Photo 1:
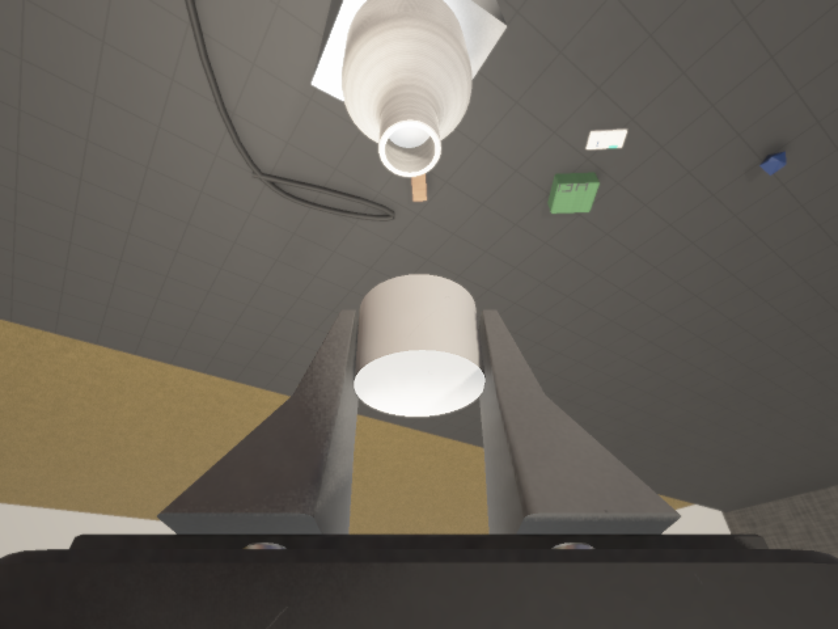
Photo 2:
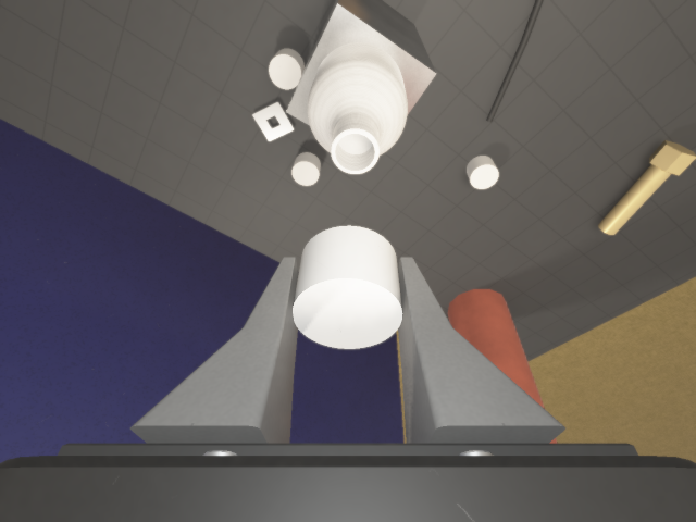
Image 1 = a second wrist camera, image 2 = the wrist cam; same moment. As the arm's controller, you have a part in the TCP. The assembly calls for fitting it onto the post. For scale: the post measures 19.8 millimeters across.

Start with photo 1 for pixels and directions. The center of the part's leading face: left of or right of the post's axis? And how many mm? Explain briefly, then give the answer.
Leading end at (417, 313), post at (410, 150)
Gap along the axis ≈ 66.3 mm
Pushed straight on, it lands at (410, 150)
Its miss has a component of 0.0 px left
Scale that way ≈ 3.14 px/mm
Offset = 0.0 / 3.14 = 0.0 mm
Final answer: 0.0 mm
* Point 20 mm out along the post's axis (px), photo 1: (411, 188)
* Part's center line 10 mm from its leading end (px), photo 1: (418, 350)
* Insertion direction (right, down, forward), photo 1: [-0.04, -0.78, 0.62]
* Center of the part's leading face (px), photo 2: (348, 263)
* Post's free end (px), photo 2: (355, 152)
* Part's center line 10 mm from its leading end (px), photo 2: (348, 289)
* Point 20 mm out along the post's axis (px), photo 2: (353, 177)
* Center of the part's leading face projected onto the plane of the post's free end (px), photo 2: (355, 152)
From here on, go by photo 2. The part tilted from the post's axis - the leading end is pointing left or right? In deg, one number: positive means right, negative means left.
-1
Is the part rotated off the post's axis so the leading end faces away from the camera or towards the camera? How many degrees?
0°
